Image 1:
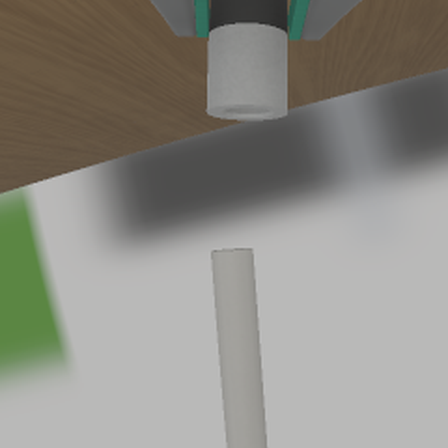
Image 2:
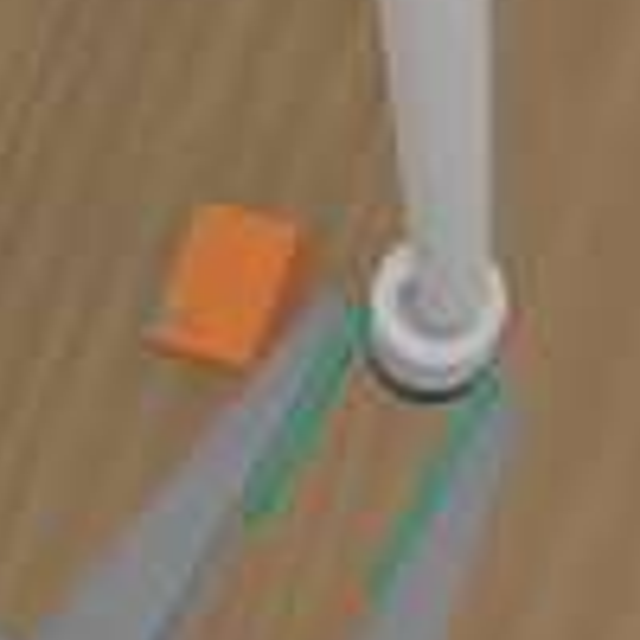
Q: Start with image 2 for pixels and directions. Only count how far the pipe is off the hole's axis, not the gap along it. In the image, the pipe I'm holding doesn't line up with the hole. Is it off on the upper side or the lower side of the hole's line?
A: lower

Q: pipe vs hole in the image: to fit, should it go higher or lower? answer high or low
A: high

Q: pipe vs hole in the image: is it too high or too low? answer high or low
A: low

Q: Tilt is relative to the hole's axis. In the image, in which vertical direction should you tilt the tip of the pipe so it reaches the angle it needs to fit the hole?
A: Up

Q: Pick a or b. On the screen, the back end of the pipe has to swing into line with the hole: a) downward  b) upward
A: a

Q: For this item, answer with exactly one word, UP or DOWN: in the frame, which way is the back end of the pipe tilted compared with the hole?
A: UP

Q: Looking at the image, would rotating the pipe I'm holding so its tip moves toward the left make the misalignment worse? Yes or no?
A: No
